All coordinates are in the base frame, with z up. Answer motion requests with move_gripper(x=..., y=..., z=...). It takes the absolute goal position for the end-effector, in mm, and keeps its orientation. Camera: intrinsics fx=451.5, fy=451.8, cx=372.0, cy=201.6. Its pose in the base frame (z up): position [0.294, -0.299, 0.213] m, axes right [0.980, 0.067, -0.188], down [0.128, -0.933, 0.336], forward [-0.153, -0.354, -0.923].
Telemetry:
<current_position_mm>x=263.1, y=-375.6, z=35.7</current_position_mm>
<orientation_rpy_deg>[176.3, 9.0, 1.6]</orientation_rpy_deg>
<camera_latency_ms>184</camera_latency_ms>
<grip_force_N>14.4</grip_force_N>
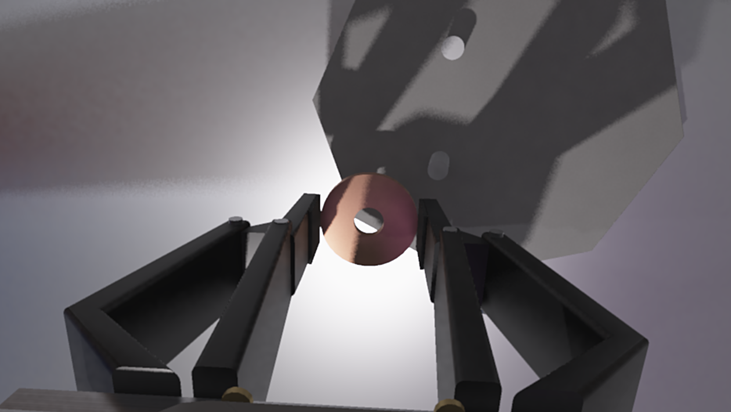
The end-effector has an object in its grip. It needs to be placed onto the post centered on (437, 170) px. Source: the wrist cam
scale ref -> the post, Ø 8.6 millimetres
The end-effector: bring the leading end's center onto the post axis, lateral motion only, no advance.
move_gripper(x=290.2, y=-351.6, z=35.7)

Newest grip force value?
14.4 N

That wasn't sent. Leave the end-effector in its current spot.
move_gripper(x=263.1, y=-375.6, z=35.7)
